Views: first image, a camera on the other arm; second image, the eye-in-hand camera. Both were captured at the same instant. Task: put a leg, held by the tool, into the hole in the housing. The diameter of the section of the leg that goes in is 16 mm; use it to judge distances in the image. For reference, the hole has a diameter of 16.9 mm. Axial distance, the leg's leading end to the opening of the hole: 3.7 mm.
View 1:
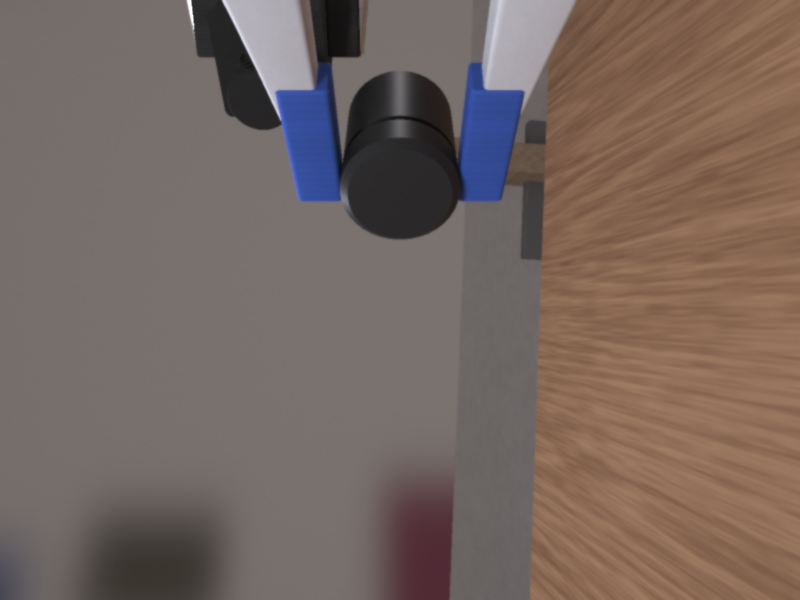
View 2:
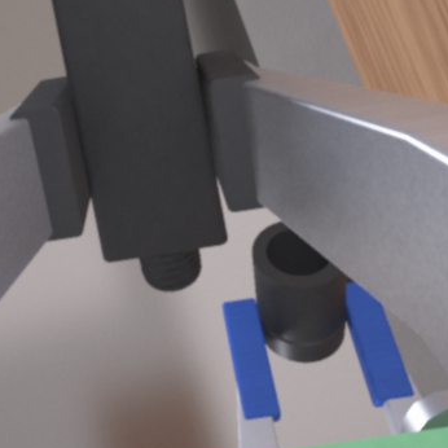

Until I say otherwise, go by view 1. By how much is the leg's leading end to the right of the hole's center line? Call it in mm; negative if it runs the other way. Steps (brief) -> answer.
Tip at (258, 101), hole at (399, 120)
Gap along the axis ≈ 3.7 mm
Pushed straight in, it lands at (256, 108)
Its miss has a component of 143.6 px to the left
Scale that way ≈ 4.28 px/mm
Offset = 143.6 / 4.28 = 33.6 mm
Final answer: -33.6

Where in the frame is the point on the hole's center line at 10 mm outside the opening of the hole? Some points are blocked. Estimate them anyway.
(399, 101)

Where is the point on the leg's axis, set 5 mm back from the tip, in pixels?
(262, 92)

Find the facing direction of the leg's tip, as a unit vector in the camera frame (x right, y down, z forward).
[0.00, 0.68, -0.74]

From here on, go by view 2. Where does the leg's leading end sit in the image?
(172, 269)

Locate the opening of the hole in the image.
(298, 251)

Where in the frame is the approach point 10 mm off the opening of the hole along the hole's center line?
(297, 223)

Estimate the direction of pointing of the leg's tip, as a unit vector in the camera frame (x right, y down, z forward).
[0.16, 0.84, 0.52]

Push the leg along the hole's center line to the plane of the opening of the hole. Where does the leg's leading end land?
(174, 279)
